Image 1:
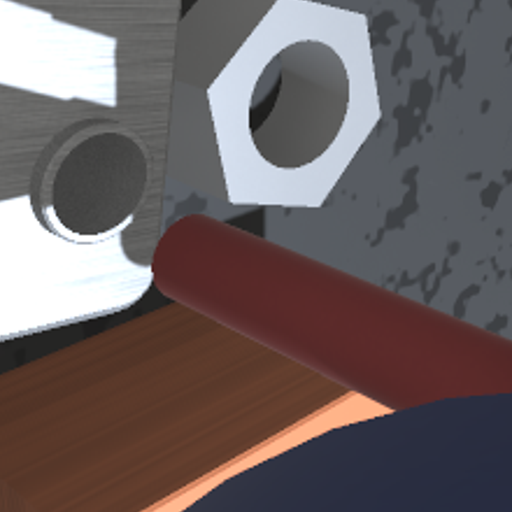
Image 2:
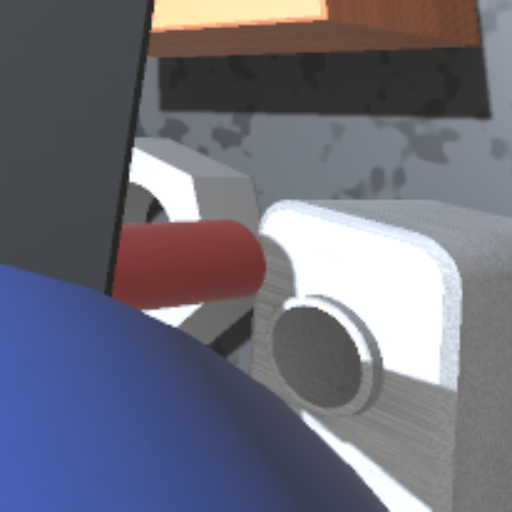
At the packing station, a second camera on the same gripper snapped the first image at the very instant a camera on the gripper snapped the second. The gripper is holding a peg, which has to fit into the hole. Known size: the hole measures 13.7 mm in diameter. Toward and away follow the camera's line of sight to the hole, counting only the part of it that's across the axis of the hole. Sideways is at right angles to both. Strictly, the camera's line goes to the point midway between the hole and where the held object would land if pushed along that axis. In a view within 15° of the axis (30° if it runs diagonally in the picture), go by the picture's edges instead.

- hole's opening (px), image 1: (101, 184)
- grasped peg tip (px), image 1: (188, 256)
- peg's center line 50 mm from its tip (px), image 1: (465, 381)
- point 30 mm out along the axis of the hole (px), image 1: (245, 250)
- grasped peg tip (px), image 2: (231, 258)
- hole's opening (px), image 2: (315, 355)
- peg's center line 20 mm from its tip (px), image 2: (145, 266)
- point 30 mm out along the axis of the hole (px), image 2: (182, 376)
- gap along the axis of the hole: 4.4 mm
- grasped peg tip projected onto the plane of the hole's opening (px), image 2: (248, 257)
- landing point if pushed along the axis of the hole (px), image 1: (170, 246)
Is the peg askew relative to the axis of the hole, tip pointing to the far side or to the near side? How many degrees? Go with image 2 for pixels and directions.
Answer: near side, 1 degree
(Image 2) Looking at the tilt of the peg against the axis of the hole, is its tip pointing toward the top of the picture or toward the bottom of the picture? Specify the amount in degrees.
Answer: up, 1 degree
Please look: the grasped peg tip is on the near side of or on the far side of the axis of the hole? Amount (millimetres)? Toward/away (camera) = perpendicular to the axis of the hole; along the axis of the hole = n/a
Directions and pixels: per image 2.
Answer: far side, 6.4 mm
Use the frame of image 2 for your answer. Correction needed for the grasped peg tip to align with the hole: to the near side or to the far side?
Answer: near side
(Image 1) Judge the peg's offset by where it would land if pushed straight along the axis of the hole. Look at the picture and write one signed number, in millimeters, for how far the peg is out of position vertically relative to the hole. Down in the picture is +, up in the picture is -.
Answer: +3.4 mm
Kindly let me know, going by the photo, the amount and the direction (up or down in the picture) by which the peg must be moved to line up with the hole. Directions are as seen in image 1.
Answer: Up, 3.4 mm
